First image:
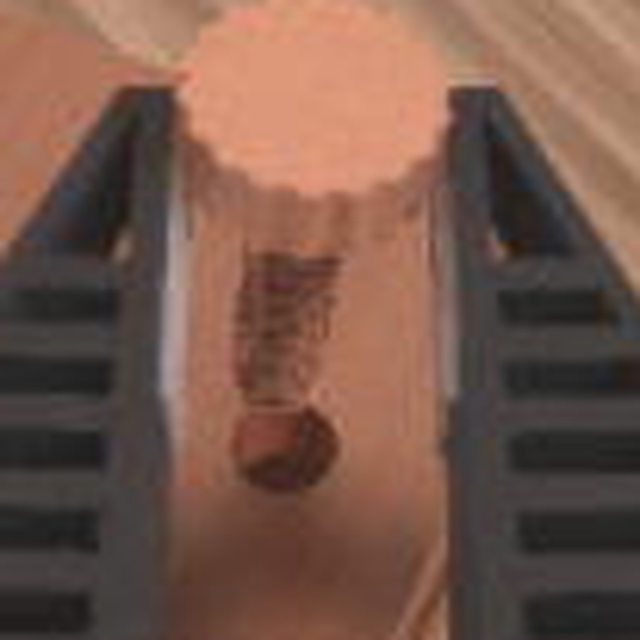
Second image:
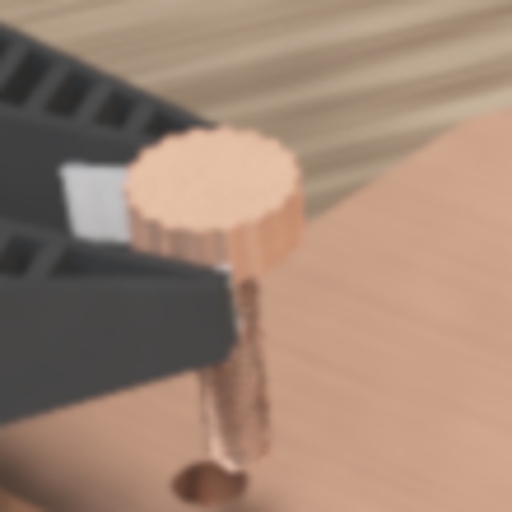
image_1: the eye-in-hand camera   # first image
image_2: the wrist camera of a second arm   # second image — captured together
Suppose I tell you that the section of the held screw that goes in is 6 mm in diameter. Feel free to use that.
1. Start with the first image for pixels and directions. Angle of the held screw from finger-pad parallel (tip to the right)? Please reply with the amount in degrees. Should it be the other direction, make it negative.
-5
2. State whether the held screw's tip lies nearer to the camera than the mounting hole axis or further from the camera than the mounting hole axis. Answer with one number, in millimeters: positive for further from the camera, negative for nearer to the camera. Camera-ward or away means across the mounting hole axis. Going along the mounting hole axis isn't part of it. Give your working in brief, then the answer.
The first image: tip at (274, 379), mounting hole at (284, 445)
The second image: tip at (240, 448), mounting hole at (209, 482)
Let g be the gap along the axis, d the offset away from the first image's camera, and s the offset to the right in the first image
s ≈ -0.6 mm
In the first image it looks 4.3 mm out along the axis: 0.48 g + 0.88 d = 4.3
In the second image it looks 2.7 mm out along the axis: 0.81 g - 0.19 d - 0.55 s = 2.7
Solving: g = 3.6 mm, d = 2.9 mm
So: 2.9
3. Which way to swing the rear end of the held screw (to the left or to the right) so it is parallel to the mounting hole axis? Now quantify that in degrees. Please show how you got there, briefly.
Tip at (274, 379)
20 mm back along its center line: (300, 191)
If it were straight, that would be at (269, 197)
The difference has a component of 30.8 px to the right
At about 17.96 px/mm, that's 30.8 / 17.96 = 1.7 mm
Its rear end leans asin(1.7 / 20) = 5° that way, so its tip points to the left
So: left, 5°
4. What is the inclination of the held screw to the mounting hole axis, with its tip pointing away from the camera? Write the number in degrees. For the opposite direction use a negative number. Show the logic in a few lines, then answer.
If it were straight, the held screw would be seen about 31° from end-on
It's seen about 32° from end-on
Its rear end leans 32 - 31 = 1° further from the camera, so its tip points nearer to the camera
So: -1
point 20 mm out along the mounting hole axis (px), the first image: (281, 277)
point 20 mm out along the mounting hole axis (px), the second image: (189, 292)
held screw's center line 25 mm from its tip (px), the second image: (215, 217)
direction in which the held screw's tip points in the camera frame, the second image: [0.06, 0.72, 0.69]
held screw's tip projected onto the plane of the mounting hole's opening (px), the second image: (243, 482)
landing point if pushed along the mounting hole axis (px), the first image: (274, 407)
